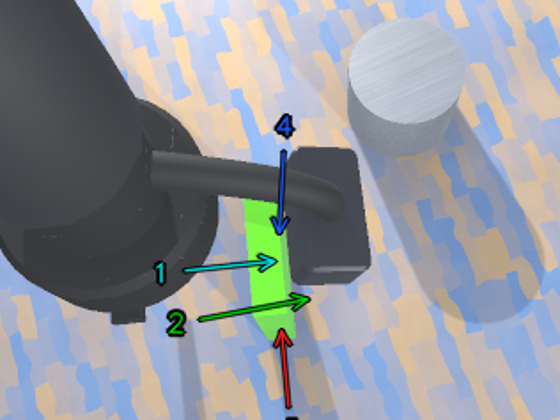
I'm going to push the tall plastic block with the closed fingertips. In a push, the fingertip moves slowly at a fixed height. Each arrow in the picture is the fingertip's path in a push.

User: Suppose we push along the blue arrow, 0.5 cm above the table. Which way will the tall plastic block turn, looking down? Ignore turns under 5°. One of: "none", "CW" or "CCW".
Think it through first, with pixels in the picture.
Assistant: The push goes from [283, 151] to [279, 232].
In the picture, it goes mostly down.
The center of mass is at [271, 266]. Projected to the push's height, it's at [276, 281].
The push's line passes through the center of mass.
Pushing down, through the center of mass, slides it with almost no turn.
Answer: none
